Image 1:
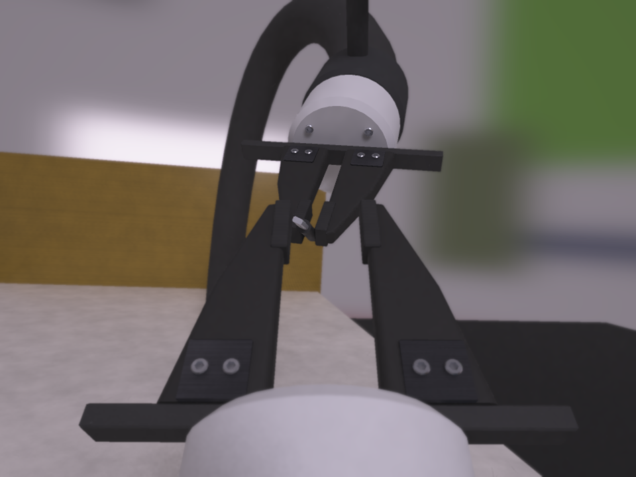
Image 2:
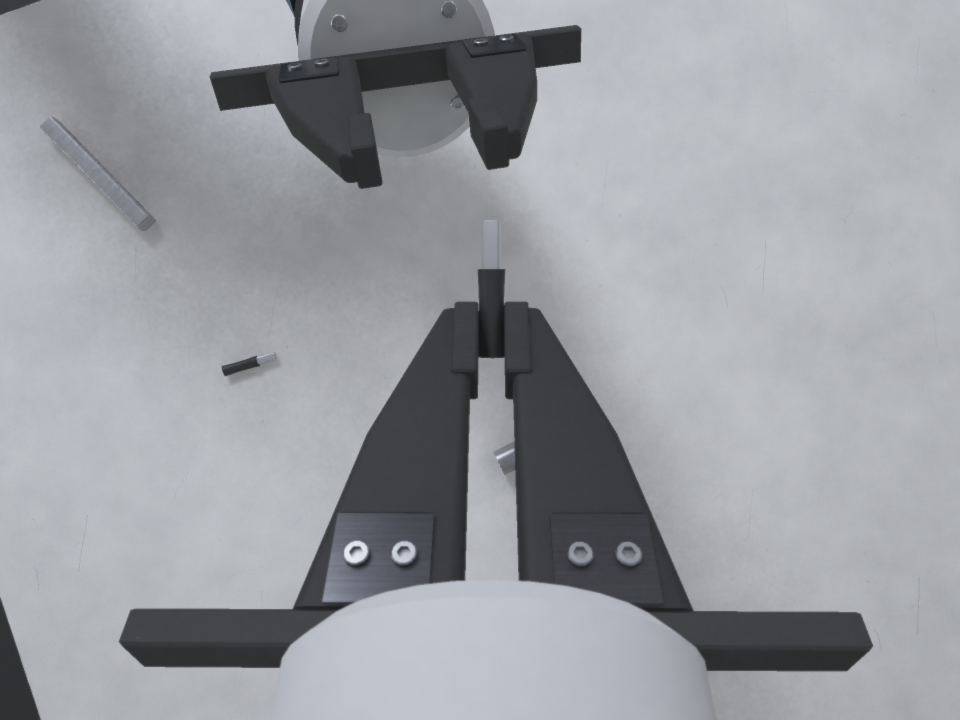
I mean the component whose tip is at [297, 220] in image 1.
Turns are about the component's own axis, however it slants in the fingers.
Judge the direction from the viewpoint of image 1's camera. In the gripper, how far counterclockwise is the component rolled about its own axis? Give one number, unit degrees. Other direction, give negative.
-20

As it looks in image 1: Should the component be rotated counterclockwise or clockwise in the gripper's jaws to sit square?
Counterclockwise

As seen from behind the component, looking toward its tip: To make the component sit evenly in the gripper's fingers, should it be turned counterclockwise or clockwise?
Clockwise
